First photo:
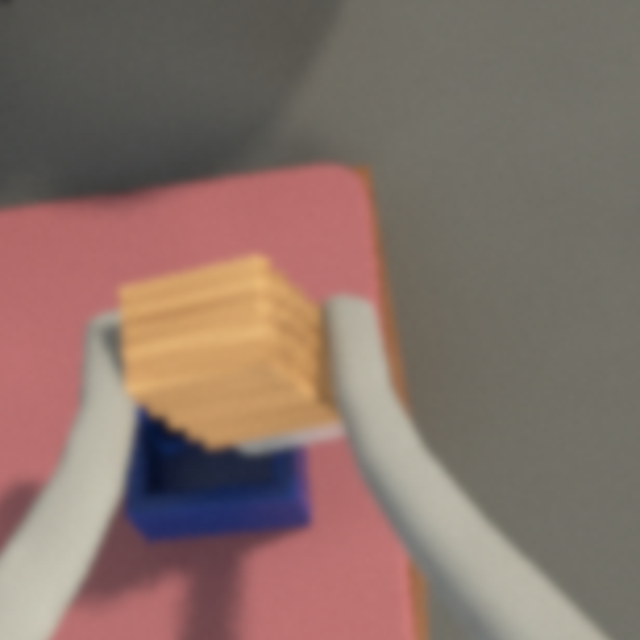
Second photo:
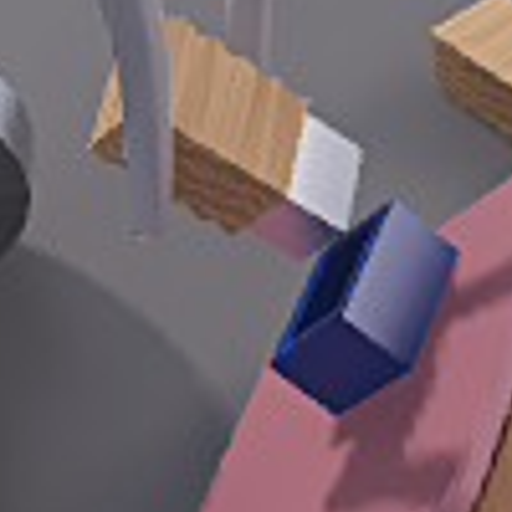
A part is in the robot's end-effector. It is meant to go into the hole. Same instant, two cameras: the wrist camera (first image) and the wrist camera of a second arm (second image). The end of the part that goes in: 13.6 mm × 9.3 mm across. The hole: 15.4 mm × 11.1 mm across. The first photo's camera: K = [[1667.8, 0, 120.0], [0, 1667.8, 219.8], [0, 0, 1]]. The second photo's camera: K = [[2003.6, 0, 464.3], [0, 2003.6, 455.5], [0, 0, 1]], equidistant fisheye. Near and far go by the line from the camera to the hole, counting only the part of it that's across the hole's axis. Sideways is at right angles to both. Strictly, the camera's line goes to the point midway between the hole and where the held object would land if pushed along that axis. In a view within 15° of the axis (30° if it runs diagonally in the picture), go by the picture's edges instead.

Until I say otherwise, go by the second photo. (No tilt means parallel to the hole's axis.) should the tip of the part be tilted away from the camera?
no
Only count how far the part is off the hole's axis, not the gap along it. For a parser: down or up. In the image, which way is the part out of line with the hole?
up
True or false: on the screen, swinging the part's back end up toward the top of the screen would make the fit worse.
False
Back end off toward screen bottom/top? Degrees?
Toward screen bottom, 6°
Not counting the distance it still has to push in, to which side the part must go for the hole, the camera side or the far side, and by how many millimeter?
To the camera side, 9.3 mm.
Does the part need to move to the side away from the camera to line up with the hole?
No
